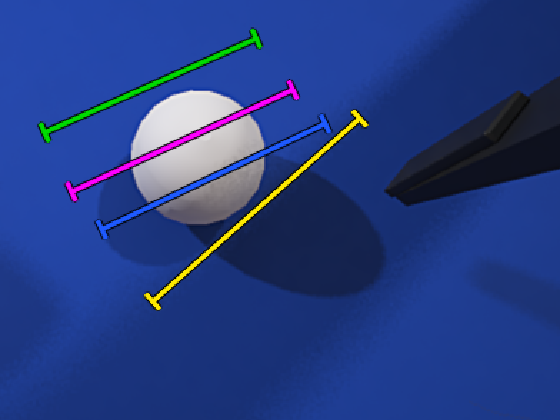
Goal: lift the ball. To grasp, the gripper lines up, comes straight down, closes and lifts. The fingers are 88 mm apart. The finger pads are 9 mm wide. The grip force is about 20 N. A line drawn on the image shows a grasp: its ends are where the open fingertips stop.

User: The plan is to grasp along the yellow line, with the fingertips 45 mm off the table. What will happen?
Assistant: The fingers miss it, and close on air.
